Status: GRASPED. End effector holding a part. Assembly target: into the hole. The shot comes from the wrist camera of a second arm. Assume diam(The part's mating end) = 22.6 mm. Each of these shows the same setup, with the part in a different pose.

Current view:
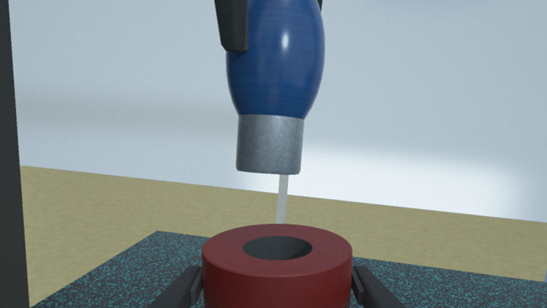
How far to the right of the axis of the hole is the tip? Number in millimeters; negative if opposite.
-3
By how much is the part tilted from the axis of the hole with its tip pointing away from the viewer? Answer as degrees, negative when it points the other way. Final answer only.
-6
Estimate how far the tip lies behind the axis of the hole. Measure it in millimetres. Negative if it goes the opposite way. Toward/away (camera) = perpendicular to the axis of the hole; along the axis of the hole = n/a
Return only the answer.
4
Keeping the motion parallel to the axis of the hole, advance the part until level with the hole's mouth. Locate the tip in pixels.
(268, 243)
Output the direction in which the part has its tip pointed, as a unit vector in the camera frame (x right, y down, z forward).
[-0.07, 0.99, 0.09]

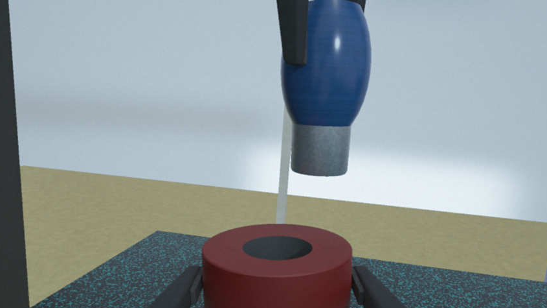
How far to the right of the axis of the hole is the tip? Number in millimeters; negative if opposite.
15
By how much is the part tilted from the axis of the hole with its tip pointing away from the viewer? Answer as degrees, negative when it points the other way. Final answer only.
2
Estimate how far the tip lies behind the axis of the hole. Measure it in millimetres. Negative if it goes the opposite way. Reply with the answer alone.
23
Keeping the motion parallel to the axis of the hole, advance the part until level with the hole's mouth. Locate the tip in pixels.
(317, 227)
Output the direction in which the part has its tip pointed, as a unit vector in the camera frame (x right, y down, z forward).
[-0.04, 0.97, 0.23]

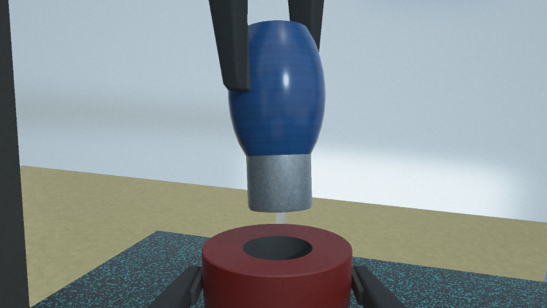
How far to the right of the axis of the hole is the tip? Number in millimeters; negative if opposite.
1
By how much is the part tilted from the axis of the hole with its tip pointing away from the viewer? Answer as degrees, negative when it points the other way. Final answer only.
-6
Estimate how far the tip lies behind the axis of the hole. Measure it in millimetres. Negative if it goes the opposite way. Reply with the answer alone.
3
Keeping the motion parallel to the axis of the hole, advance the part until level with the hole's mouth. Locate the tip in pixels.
(280, 243)
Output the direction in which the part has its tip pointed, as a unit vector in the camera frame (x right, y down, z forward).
[0.03, 1.00, 0.08]

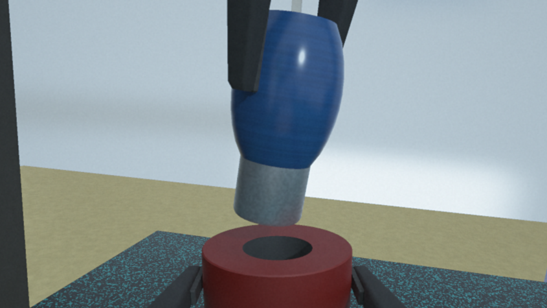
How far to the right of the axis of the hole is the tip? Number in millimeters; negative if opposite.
-4
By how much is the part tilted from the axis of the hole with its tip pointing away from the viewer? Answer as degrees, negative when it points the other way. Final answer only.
5
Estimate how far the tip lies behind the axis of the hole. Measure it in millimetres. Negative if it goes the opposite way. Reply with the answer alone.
-5
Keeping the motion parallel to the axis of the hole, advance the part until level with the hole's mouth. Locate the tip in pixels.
(267, 252)
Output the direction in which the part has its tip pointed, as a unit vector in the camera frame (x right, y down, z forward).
[-0.16, 0.95, 0.26]

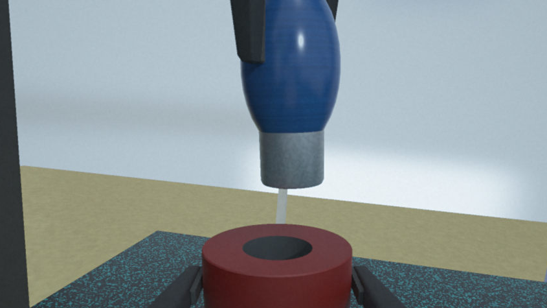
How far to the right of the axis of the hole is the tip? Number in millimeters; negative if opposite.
5
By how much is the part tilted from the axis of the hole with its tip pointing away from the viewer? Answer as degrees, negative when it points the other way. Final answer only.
3
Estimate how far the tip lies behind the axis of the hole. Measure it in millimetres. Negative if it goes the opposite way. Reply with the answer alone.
7
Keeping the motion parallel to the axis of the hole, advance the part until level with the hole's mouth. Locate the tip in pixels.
(291, 240)
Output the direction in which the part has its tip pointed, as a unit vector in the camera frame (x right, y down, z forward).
[0.03, 0.97, 0.23]

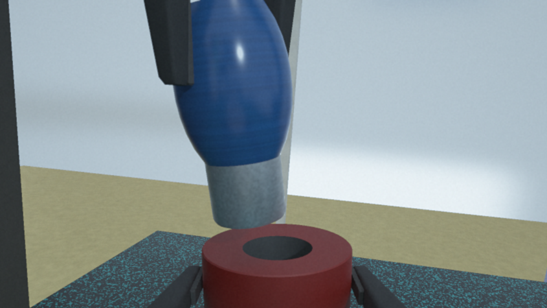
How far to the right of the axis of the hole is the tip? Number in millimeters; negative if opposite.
-9
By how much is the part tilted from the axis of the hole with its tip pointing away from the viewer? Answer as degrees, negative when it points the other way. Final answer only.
4
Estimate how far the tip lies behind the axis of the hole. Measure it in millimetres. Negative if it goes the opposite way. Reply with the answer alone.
-12
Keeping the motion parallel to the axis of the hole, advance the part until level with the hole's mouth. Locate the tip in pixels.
(250, 259)
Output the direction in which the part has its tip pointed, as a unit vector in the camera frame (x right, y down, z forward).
[0.10, 0.96, 0.26]

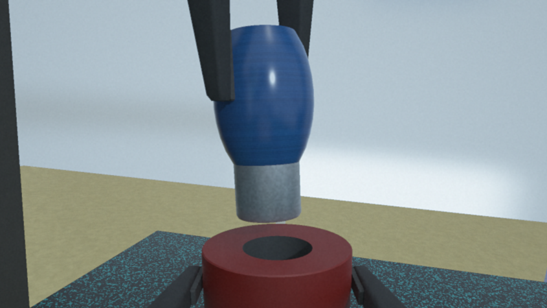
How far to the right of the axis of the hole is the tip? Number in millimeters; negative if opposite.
-3
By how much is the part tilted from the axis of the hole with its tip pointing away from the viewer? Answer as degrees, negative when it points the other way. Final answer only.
-2
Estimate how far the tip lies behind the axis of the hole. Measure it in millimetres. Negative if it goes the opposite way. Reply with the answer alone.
2
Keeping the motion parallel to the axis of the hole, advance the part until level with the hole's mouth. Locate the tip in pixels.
(269, 245)
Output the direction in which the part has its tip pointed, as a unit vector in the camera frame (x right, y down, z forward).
[0.04, 0.99, 0.16]

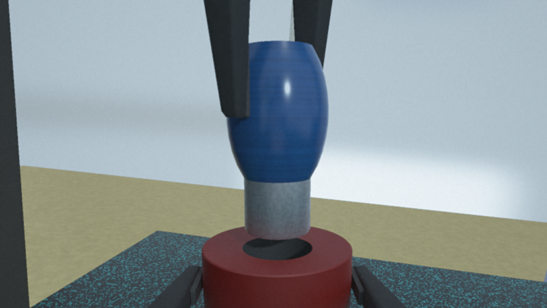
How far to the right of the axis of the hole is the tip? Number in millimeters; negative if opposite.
0
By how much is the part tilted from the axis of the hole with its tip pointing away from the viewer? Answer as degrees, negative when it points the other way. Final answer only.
0
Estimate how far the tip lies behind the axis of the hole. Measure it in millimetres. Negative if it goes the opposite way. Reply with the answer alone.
0
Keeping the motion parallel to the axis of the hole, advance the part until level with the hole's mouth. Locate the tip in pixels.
(277, 246)
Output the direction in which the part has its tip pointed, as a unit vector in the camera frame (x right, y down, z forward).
[0.00, 0.98, 0.19]
